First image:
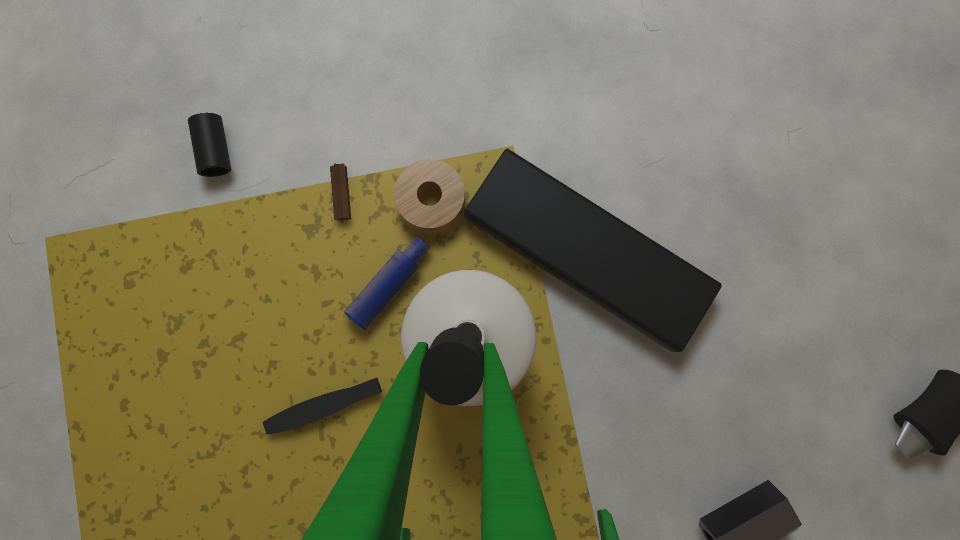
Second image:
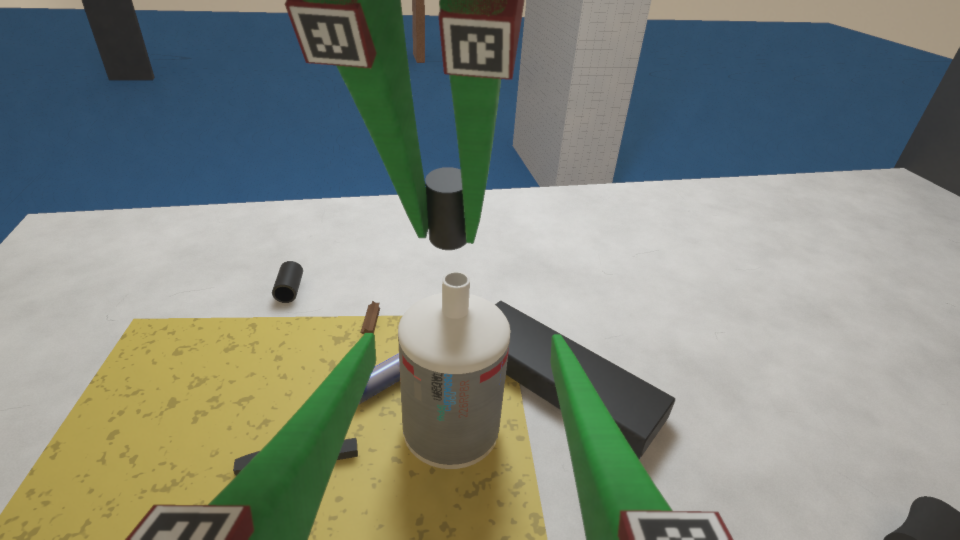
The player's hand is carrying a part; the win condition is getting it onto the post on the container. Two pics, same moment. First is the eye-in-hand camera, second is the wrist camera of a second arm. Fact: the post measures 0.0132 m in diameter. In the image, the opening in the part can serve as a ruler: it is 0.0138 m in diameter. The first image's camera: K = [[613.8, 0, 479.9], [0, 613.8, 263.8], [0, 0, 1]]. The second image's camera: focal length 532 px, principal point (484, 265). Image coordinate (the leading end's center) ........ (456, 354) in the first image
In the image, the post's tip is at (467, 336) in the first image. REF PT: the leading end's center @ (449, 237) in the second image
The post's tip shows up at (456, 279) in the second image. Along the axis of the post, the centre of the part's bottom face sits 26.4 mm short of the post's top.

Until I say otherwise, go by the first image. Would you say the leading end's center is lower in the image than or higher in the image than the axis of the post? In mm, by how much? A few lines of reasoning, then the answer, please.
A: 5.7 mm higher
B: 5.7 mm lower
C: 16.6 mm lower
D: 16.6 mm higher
Leading end at (456, 354), post at (467, 336)
Gap along the axis ≈ 26.4 mm
Pushed straight on, it lands at (459, 352)
Its miss has a component of 15.6 px toward the bottom of the picture
Scale that way ≈ 2.76 px/mm
Offset = 15.6 / 2.76 = 5.7 mm
Answer: B
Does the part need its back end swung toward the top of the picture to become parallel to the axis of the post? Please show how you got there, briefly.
Leading end at (456, 354)
30 mm back along its center line: (451, 373)
If it were straight, that would be at (453, 356)
The difference has a component of 16.7 px toward the bottom of the picture
At about 3.7 px/mm, that's 16.7 / 3.7 = 4.5 mm
Its back end leans asin(4.5 / 30) = 9° that way, so its leading end points toward the top of the picture
Answer: Yes
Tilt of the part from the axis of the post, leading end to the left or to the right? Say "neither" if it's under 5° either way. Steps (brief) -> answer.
Leading end at (456, 354)
30 mm back along its center line: (451, 373)
If it were straight, that would be at (453, 356)
The difference has a component of 1.6 px to the left
At about 3.65 px/mm, that's 1.6 / 3.65 = 0.4 mm
Its back end leans asin(0.4 / 30) = 1° that way, so its leading end points to the right
Answer: neither
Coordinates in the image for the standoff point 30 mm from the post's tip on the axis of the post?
(465, 336)
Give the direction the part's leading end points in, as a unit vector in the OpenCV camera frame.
[0.01, -0.03, 1.00]
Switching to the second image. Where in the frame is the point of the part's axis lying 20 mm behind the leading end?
(448, 200)
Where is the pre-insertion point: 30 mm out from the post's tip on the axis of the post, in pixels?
(458, 224)
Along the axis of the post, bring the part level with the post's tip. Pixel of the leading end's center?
(448, 285)
